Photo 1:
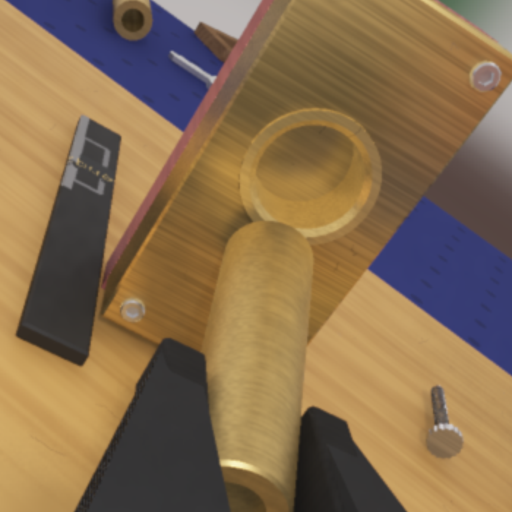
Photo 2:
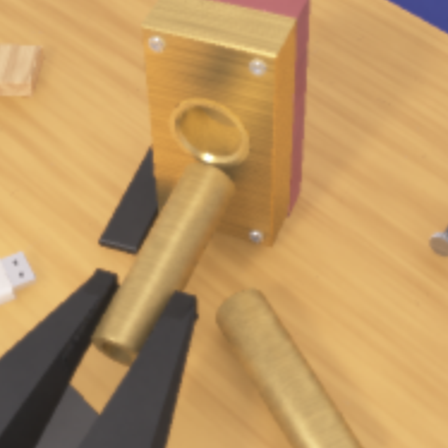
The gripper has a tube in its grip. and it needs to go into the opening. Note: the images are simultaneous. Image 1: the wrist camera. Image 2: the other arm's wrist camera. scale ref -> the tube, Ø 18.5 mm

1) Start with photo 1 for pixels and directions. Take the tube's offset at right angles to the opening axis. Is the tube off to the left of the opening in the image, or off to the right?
It's off to the left.
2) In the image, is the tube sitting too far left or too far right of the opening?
Left
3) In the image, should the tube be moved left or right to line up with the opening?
Right
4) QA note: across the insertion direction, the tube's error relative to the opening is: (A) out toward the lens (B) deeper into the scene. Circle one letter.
B
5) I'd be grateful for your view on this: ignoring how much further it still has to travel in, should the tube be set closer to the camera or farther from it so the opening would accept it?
closer
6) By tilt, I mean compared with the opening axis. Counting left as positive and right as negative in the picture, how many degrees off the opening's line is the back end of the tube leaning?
9.3°
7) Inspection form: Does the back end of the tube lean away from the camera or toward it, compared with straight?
The back end leans 4.4° away from the camera.
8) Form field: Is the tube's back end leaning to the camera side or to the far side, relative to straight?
The back end leans 4.4° to the far side.
